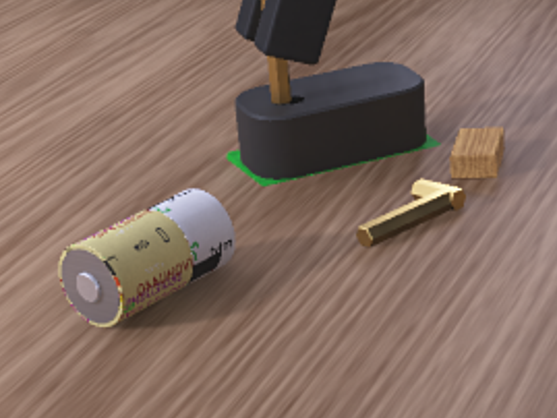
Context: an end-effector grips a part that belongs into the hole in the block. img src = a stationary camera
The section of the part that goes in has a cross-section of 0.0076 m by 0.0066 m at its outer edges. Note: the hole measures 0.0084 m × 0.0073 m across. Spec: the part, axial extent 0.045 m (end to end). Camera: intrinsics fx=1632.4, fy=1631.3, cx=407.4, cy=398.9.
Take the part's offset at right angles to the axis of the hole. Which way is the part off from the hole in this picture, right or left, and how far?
Left, 4.3 mm
